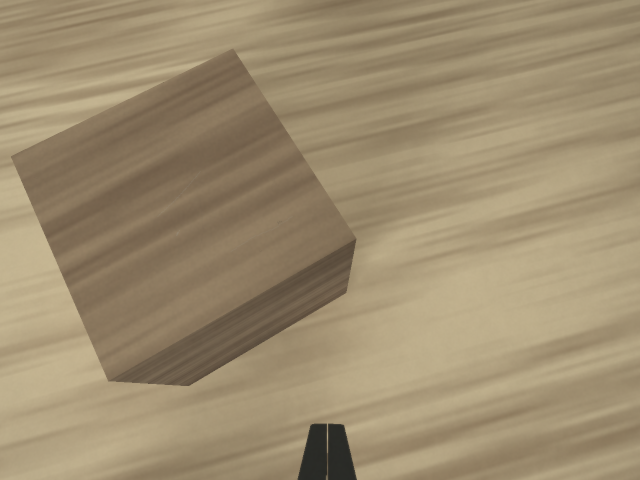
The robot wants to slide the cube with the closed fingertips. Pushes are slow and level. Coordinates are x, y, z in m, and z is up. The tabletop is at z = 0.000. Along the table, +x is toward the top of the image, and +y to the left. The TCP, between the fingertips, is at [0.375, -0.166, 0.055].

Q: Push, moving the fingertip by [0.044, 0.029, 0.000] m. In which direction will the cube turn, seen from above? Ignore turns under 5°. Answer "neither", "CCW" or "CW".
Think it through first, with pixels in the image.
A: The push goes from [327, 431] to [209, 240].
In the image, it goes mostly up.
The center of mass is at [208, 236]. Projected to the push's height, it's at [185, 207].
The push's line passes through the center of mass.
Pushing up, through the center of mass, slides it with almost no turn.
Answer: neither

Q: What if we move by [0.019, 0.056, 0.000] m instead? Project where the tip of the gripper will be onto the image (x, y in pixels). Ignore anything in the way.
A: [83, 340]

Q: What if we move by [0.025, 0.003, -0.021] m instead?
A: [314, 326]

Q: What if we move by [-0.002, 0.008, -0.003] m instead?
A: [292, 441]

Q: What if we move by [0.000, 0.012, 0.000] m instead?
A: [272, 432]
